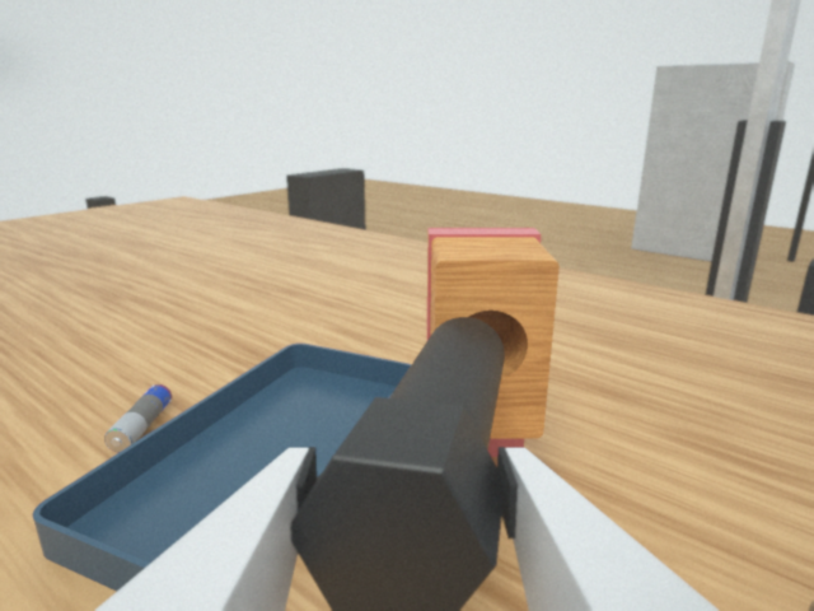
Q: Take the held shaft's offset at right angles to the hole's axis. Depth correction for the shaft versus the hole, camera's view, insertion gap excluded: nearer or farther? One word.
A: farther
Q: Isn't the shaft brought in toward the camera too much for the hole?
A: Yes
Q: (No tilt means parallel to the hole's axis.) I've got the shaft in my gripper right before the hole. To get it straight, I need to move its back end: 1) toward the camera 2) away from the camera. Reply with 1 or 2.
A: 2
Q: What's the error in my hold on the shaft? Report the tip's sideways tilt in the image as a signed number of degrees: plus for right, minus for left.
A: 10°
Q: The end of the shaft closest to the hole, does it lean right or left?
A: It leans right.
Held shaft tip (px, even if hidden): [465, 353]
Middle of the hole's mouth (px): [488, 346]
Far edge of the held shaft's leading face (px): [473, 384]
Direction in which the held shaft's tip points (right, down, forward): [0.22, -0.22, 0.95]
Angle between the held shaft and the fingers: 13 degrees
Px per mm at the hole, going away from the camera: 2.2
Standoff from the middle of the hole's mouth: 12 mm
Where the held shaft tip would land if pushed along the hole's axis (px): [462, 341]
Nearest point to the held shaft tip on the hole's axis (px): [492, 359]
